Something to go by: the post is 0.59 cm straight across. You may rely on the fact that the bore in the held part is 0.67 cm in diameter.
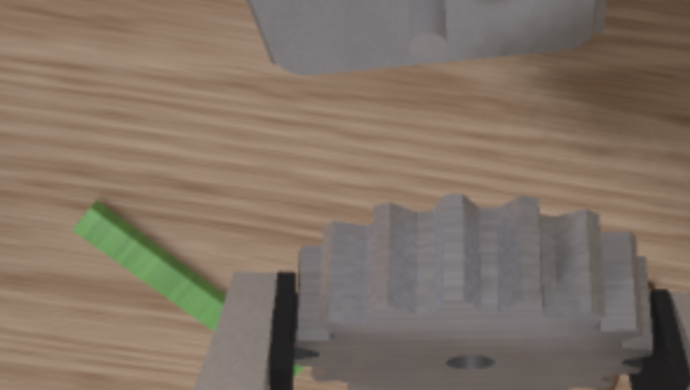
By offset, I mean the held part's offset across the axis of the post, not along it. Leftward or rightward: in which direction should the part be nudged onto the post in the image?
Leftward
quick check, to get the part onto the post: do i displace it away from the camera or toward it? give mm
toward the camera, 2 mm
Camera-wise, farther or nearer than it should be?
Farther
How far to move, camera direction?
2 mm toward the camera.
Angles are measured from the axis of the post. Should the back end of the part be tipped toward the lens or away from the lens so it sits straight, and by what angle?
Toward the lens, 3.6°
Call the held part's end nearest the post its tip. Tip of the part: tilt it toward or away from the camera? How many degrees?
Away, 3.6°
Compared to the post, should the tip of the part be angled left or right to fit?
Left.
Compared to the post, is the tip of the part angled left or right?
Right.
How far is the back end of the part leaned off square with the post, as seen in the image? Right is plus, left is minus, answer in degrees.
-2.8°
